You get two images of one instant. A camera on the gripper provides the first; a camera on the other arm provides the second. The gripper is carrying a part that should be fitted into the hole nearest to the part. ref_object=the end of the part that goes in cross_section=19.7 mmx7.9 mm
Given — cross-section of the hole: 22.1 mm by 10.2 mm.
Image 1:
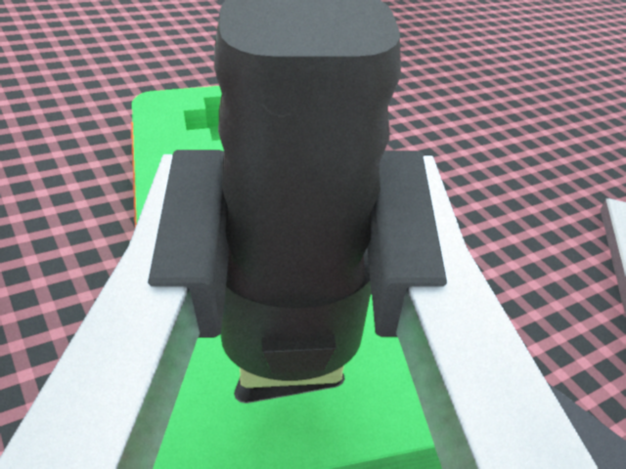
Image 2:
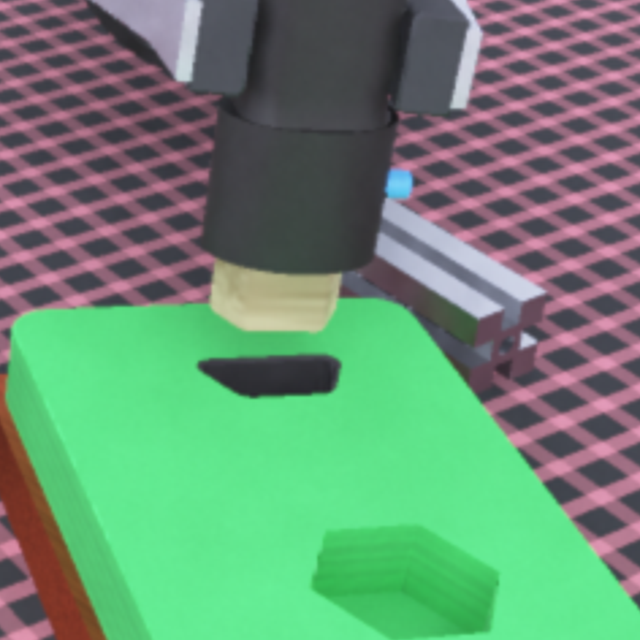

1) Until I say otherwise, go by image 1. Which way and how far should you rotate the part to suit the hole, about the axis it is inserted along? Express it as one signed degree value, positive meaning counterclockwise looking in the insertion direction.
+8°
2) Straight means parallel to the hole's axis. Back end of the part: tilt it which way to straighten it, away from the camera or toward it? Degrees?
Away from the camera, 4°
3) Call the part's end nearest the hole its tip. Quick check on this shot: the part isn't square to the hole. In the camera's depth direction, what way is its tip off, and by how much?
Away from the camera, 4°
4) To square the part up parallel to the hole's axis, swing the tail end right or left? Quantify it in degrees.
1 deg left
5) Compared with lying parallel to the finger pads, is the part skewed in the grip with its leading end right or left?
left
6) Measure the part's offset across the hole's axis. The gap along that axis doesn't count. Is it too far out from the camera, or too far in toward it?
Too far in toward the camera, 4.2 mm.
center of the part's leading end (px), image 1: (290, 368)
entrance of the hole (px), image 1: (287, 372)
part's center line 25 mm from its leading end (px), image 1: (294, 290)
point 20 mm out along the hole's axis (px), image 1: (287, 310)
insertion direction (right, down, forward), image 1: [-0.04, 0.73, 0.68]
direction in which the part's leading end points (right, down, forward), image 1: [-0.06, 0.68, 0.73]
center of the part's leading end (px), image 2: (277, 320)
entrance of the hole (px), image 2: (276, 375)
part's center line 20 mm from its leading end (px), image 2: (296, 194)
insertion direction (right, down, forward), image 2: [-0.11, 0.79, 0.60]
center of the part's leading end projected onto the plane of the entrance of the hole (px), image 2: (269, 361)
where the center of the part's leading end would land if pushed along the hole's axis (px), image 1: (289, 389)
